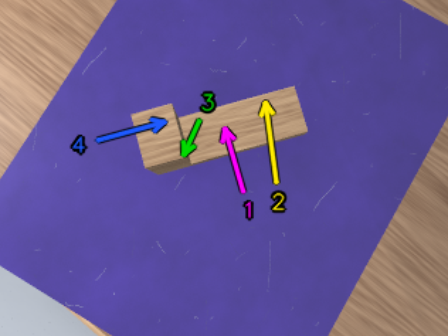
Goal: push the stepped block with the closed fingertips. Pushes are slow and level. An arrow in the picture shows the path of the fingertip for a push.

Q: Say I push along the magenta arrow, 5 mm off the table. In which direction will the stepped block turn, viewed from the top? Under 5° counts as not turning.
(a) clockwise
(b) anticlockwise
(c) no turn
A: b
